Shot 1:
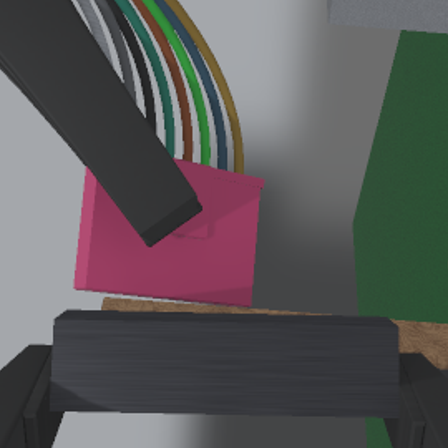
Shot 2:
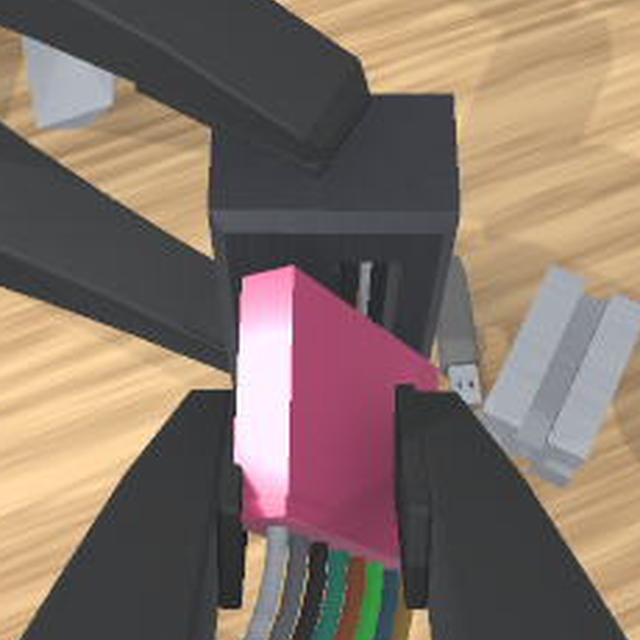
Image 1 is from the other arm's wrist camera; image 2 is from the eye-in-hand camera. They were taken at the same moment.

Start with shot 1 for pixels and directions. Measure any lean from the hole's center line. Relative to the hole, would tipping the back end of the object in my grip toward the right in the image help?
No

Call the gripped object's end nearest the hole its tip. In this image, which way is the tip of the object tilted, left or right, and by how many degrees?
Left, 3 degrees

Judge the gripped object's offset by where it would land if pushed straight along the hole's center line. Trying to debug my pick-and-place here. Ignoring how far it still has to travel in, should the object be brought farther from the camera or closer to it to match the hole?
Farther

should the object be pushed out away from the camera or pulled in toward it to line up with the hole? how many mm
pushed out away from the camera, 1.8 mm

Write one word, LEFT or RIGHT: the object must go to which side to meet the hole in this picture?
RIGHT

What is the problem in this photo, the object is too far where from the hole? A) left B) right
A

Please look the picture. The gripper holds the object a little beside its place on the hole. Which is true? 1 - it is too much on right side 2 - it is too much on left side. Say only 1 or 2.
2
